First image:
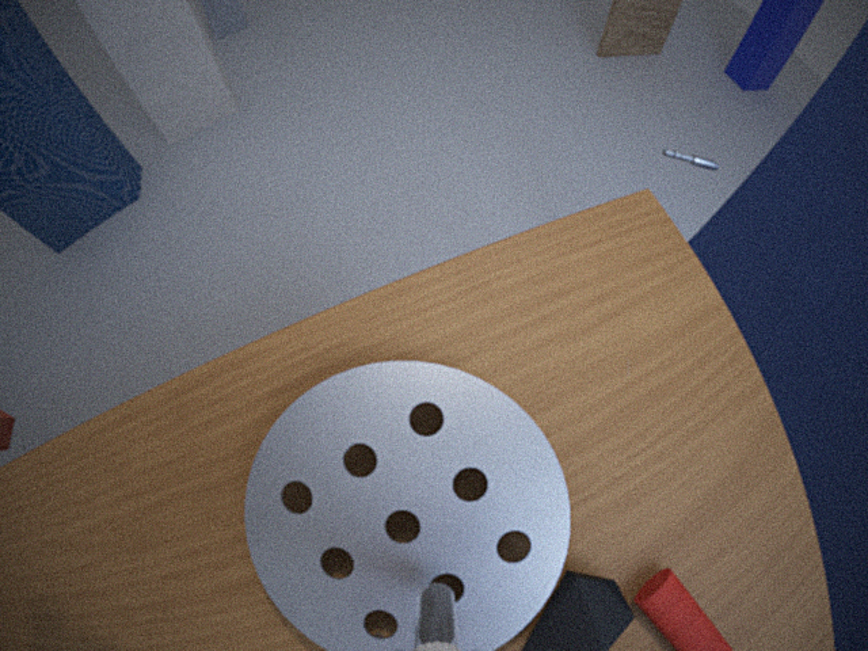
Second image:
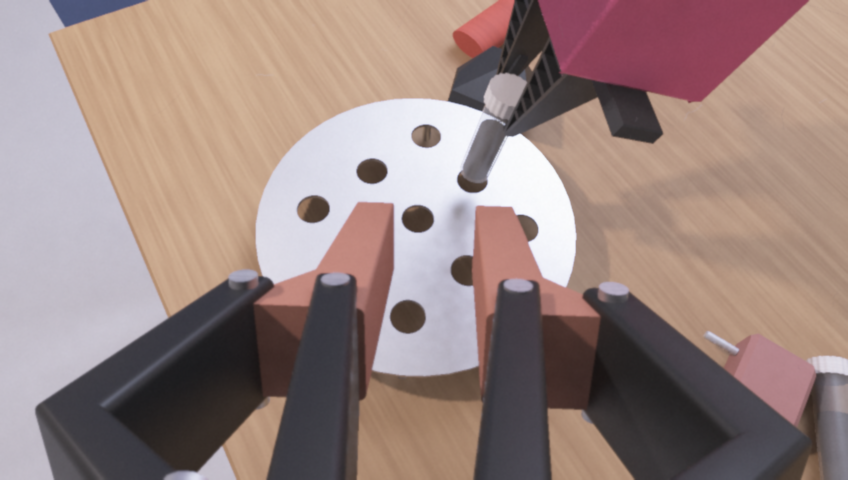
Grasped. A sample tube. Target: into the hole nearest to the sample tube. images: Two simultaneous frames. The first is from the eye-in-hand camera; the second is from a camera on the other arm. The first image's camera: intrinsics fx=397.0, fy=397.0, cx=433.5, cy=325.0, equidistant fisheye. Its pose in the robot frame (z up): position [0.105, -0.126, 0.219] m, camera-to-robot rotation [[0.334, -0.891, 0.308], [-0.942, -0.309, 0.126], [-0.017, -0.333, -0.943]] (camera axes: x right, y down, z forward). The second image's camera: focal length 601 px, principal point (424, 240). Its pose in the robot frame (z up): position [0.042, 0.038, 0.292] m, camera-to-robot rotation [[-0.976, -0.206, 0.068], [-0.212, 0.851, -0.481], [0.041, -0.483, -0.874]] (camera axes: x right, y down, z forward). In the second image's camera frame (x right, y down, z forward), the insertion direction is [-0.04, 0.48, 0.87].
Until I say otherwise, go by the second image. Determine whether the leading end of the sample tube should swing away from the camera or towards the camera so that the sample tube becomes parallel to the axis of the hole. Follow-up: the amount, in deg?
away, 4°

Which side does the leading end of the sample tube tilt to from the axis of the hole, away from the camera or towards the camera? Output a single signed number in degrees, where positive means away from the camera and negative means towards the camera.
-4

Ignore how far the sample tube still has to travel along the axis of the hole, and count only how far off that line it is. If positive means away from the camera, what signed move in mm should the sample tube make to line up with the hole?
+5.1 mm

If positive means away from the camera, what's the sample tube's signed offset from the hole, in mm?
-5.1 mm

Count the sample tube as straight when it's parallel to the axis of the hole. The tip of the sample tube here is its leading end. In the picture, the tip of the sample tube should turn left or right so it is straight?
right

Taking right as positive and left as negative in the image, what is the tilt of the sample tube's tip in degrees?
-9°
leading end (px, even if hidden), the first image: (436, 596)
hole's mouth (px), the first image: (446, 589)
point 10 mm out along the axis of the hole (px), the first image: (447, 596)
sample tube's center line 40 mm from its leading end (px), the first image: (436, 646)
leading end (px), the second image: (474, 171)
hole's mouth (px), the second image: (472, 180)
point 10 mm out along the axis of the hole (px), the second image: (474, 169)
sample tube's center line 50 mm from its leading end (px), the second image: (505, 103)
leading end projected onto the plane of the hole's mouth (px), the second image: (471, 187)
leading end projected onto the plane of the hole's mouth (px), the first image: (436, 586)

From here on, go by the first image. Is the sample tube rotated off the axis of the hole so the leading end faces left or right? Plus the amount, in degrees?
left, 1°
